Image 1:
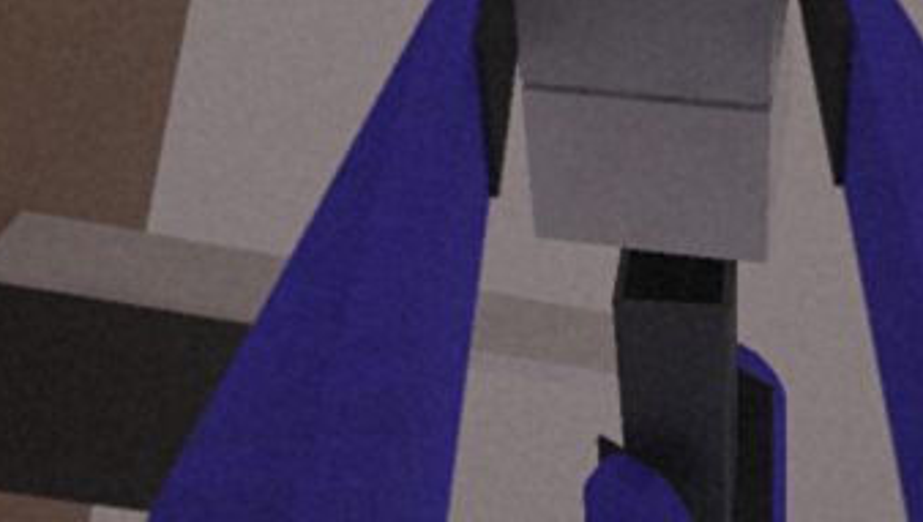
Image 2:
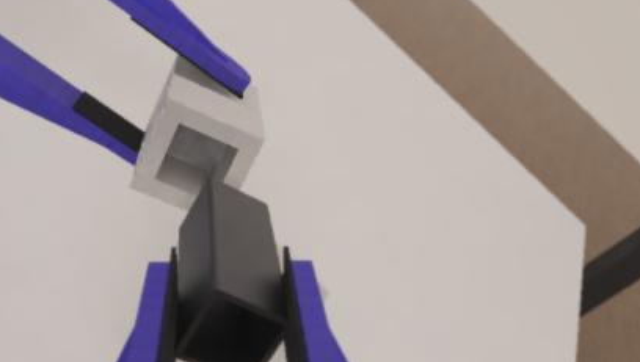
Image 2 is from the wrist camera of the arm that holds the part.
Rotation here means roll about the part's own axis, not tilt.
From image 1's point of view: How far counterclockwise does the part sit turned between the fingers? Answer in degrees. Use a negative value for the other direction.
+29

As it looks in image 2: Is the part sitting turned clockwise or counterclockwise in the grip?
Clockwise

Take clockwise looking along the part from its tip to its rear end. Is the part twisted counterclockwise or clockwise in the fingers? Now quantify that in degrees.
29° counterclockwise
